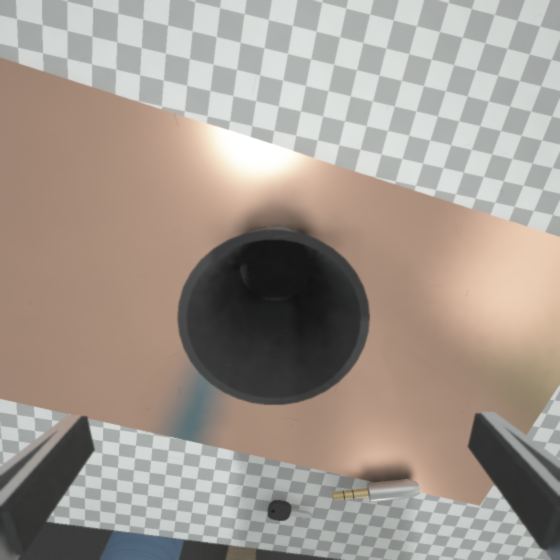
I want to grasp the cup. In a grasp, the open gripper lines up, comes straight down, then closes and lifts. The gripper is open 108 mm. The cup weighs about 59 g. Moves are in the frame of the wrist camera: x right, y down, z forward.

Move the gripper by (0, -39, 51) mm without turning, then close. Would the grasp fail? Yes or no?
No

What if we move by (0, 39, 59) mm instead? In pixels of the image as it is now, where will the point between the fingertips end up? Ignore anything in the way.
(281, 452)

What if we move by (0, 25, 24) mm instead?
(281, 467)
